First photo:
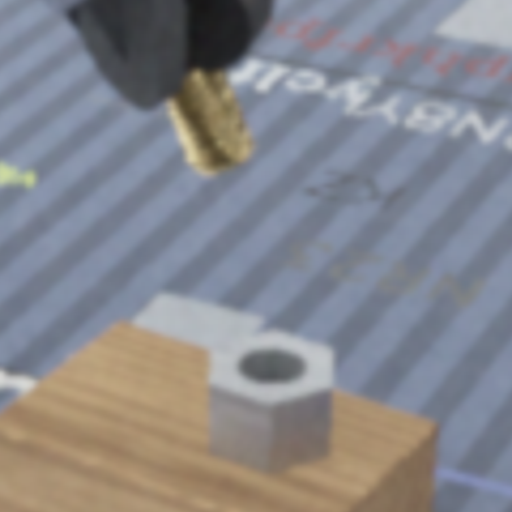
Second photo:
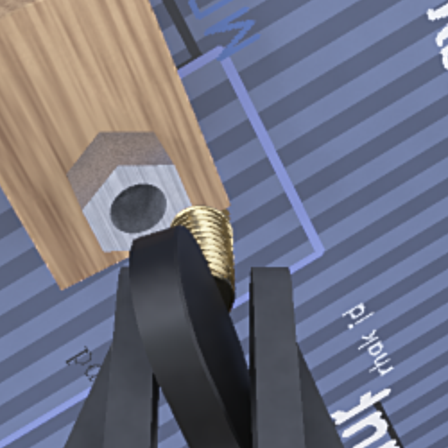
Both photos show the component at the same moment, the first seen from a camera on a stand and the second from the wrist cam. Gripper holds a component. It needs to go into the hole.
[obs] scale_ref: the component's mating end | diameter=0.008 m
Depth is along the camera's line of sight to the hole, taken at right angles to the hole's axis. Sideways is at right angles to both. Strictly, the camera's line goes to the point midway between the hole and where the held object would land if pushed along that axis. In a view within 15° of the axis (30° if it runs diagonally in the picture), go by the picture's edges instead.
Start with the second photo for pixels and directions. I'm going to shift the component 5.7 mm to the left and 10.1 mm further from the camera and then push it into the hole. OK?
Not yet. Tilt the component's back end 16.1° to the right and 12.7° further from the camera, pivoting on its tip. Then make that move, and guide it straight in.
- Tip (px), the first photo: [223, 155]
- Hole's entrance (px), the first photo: [272, 366]
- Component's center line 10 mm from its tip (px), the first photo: [196, 86]
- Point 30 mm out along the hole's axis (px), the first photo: [278, 139]
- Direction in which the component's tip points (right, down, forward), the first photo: [0.33, 0.69, 0.64]
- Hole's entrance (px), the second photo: [138, 208]
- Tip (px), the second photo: [200, 231]
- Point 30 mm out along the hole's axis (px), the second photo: [207, 341]
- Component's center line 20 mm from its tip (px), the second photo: [199, 330]
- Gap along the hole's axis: 23.2 mm
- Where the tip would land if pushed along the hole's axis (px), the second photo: [145, 139]
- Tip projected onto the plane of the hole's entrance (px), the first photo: [220, 324]
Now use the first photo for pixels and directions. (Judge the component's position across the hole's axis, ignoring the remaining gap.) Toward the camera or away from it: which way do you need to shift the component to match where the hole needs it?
Toward
